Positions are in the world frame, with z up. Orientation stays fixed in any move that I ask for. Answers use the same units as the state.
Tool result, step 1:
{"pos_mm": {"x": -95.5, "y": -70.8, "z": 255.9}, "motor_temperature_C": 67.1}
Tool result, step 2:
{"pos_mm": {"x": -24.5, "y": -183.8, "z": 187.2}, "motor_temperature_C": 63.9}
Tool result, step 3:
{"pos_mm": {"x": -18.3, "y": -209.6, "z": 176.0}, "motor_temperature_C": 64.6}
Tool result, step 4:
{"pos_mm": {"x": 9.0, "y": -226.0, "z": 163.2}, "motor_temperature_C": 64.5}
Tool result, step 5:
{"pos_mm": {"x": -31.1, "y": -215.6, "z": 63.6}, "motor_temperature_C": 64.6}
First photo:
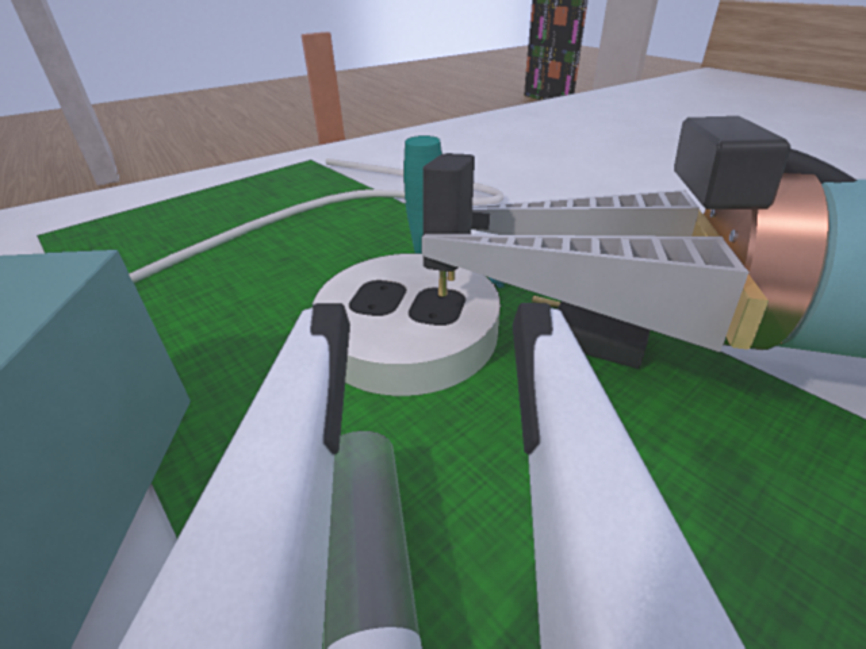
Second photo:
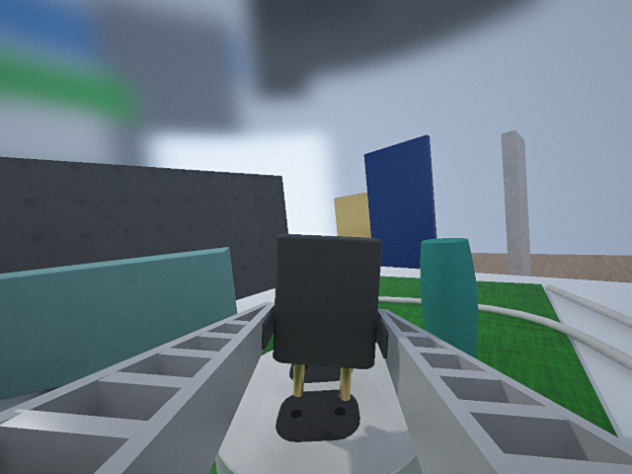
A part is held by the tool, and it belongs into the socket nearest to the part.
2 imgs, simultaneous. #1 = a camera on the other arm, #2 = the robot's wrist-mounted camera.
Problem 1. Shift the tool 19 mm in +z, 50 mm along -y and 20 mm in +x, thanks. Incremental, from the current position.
{"x": 20.0, "y": -50.0, "z": 19.0}
